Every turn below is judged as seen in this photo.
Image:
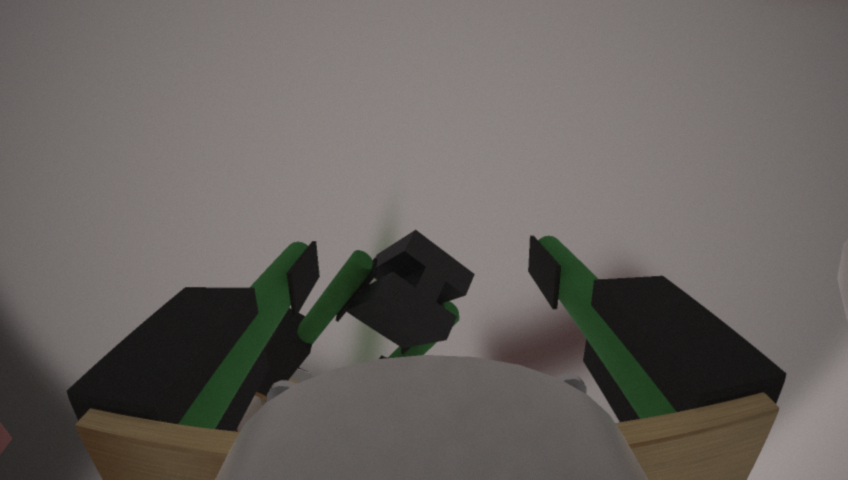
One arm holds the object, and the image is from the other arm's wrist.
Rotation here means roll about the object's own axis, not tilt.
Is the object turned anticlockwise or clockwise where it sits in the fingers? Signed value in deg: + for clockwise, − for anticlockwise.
6

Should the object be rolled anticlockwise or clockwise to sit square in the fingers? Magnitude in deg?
6° anticlockwise
